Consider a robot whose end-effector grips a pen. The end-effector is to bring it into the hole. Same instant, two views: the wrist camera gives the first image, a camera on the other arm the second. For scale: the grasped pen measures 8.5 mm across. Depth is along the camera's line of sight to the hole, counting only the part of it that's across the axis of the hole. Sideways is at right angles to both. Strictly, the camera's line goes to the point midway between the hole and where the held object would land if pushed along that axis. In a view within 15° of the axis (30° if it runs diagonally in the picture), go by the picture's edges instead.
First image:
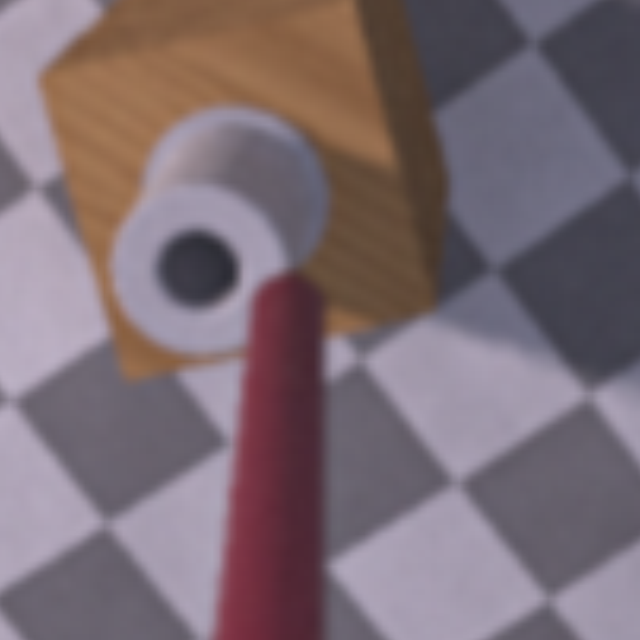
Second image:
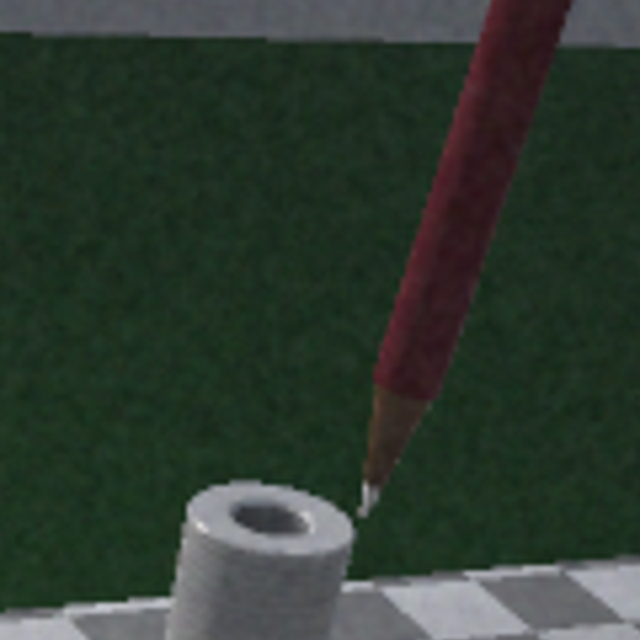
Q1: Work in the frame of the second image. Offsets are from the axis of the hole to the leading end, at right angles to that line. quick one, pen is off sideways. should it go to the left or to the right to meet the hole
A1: to the left

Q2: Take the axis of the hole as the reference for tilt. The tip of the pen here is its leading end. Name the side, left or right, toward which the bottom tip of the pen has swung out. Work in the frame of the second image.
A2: left

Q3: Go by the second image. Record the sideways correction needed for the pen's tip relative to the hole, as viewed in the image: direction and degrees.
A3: Right, 5°
